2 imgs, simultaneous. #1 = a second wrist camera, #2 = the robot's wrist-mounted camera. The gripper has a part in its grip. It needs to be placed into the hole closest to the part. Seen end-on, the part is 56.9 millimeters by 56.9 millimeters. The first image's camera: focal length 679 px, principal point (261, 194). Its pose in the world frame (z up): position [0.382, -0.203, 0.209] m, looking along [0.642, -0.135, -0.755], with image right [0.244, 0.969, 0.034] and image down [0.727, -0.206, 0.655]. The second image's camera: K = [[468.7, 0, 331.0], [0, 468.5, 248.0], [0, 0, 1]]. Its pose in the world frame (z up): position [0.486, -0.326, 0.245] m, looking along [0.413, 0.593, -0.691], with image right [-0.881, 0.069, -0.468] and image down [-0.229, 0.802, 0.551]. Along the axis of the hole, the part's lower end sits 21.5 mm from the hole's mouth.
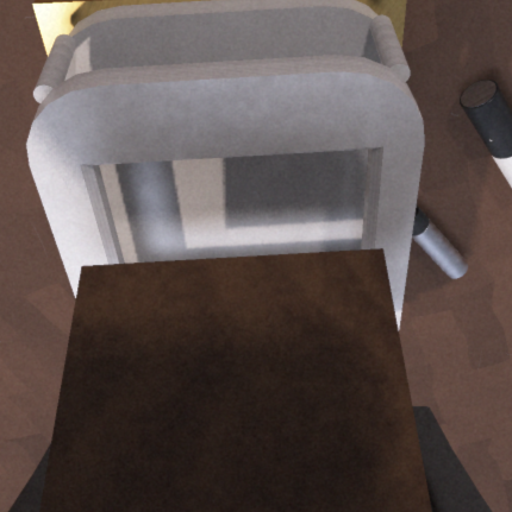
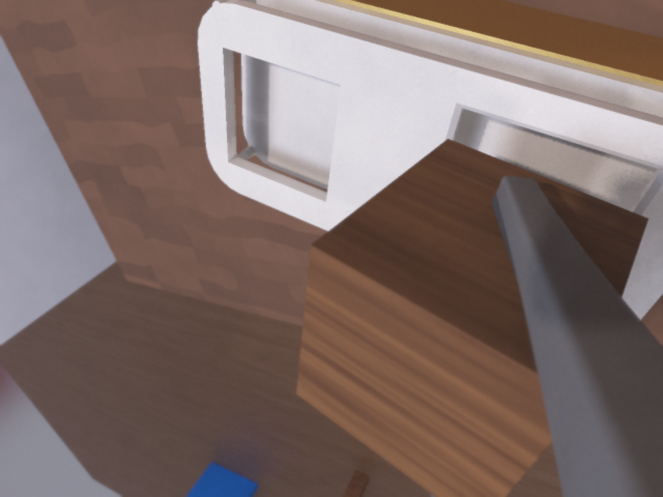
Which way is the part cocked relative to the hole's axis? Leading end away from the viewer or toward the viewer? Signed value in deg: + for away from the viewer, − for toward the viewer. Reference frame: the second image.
1
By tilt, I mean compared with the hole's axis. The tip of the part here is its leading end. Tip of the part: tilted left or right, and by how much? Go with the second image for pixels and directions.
Right by 8°
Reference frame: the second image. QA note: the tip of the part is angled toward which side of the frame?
Right
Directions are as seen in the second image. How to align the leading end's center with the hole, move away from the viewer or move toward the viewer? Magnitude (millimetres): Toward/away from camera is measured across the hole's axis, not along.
0.0 mm
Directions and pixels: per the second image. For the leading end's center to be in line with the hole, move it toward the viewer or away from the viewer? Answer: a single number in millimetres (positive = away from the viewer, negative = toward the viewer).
0.0
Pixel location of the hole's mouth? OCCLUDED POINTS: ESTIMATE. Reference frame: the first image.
(241, 260)
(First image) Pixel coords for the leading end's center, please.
(243, 331)
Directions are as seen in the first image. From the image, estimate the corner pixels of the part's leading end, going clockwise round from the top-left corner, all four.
(81, 265), (383, 247), (364, 381), (138, 393)
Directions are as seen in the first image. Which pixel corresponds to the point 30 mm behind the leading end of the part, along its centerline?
(245, 470)
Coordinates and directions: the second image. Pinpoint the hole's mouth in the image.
(518, 217)
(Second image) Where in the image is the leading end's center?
(504, 250)
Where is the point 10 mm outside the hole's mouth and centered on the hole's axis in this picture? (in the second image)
(512, 232)
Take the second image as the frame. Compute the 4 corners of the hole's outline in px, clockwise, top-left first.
(460, 110), (661, 172), (568, 310), (417, 248)
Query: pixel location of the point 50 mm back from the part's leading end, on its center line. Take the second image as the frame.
(435, 348)
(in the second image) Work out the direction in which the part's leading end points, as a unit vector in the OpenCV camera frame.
[0.59, -0.48, 0.65]
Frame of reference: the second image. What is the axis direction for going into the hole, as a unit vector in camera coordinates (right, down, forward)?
[0.47, -0.55, 0.69]
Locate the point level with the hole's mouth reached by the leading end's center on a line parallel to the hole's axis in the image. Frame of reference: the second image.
(517, 216)
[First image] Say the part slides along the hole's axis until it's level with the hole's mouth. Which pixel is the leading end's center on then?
(241, 260)
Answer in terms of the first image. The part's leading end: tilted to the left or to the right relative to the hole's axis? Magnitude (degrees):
0°
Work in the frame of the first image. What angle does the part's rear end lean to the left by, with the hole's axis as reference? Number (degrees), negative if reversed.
0
